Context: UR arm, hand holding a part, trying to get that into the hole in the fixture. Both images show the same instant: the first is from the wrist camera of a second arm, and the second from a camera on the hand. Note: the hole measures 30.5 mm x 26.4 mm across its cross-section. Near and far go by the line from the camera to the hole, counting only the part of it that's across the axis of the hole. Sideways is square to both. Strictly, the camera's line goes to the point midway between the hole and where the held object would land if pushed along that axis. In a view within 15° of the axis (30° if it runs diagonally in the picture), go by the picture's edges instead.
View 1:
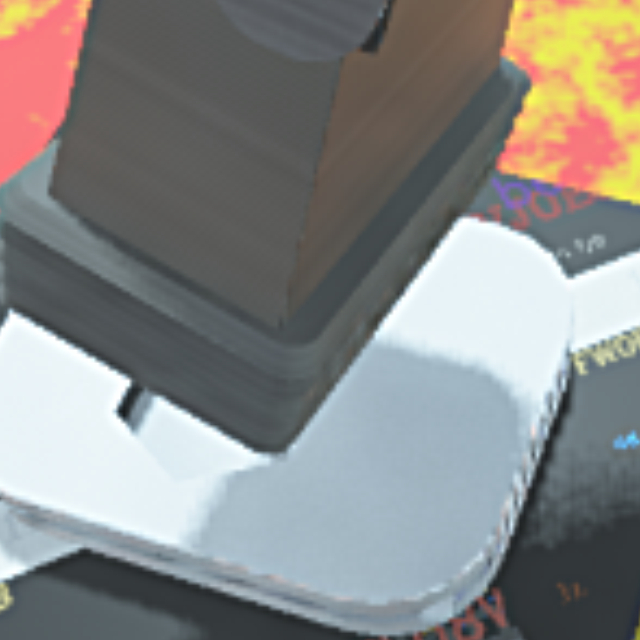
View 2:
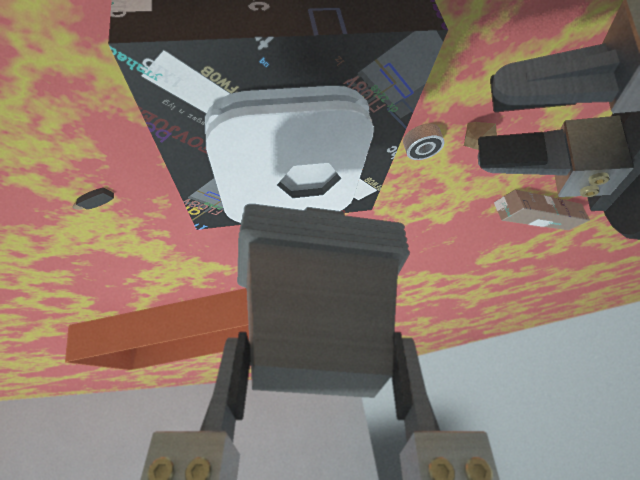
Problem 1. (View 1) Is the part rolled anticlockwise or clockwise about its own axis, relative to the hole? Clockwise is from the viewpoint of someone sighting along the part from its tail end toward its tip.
clockwise
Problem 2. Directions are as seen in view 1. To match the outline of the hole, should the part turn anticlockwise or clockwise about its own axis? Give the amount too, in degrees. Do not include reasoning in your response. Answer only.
anticlockwise, 7°
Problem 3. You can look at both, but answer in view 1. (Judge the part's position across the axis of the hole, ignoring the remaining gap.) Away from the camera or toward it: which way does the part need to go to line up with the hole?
away
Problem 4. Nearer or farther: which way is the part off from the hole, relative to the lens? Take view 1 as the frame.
Nearer
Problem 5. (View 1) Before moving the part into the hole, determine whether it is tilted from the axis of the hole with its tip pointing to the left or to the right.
left
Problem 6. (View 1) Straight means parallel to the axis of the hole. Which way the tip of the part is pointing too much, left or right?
It points too much to the left.
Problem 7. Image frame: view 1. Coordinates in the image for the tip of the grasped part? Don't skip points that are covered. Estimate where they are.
(268, 261)
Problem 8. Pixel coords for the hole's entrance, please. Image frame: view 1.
(220, 392)
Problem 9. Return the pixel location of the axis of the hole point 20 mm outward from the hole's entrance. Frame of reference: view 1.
(185, 304)
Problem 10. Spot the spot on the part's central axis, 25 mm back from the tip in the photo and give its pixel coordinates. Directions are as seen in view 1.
(309, 86)
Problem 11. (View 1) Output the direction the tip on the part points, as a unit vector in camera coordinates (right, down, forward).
[-0.30, 0.50, 0.81]
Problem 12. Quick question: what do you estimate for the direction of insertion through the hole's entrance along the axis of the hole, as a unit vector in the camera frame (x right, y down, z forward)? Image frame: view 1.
[0.04, 0.45, 0.89]
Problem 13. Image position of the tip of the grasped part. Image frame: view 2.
(319, 229)
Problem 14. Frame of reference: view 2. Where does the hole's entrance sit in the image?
(309, 181)
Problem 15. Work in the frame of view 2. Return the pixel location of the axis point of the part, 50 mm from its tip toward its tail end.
(319, 349)
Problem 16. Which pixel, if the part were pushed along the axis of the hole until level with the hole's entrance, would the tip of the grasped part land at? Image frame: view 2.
(307, 165)
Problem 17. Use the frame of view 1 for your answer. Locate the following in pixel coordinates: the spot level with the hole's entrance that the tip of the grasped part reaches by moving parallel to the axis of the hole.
(310, 405)
